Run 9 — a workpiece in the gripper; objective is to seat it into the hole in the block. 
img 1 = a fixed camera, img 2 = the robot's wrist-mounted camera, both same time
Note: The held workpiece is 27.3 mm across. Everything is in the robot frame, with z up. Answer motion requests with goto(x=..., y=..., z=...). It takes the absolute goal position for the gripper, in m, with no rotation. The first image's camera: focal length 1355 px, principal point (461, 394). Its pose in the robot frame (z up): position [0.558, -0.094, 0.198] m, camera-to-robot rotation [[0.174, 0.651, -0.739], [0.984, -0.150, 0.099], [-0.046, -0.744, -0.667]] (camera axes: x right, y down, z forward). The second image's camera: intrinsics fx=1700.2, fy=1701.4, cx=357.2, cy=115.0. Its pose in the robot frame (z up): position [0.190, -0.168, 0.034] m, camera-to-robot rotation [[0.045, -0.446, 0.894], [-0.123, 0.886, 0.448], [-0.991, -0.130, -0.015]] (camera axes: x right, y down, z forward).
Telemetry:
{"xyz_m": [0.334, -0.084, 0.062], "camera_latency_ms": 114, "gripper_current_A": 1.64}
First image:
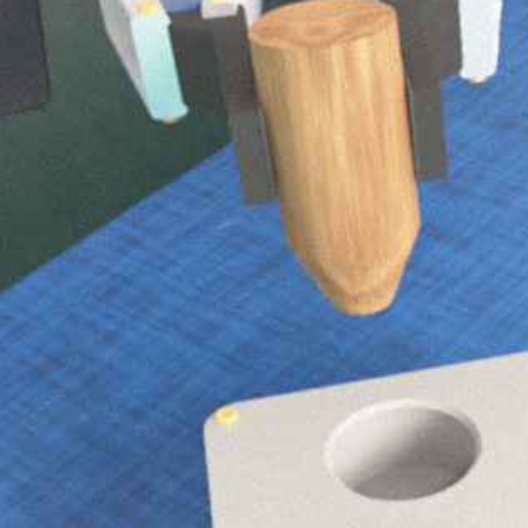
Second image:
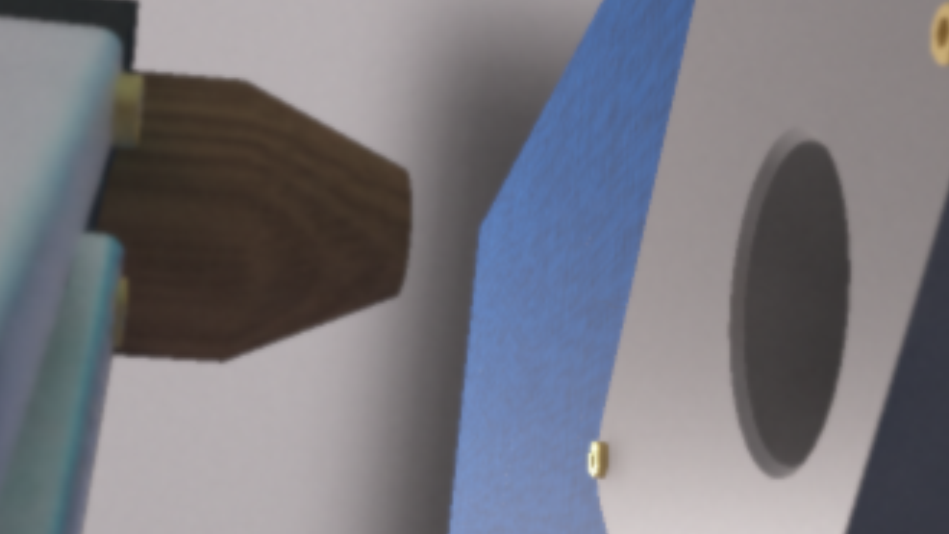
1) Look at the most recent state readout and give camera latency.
114 ms
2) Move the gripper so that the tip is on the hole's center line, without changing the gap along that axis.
goto(x=0.336, y=-0.079, z=0.062)
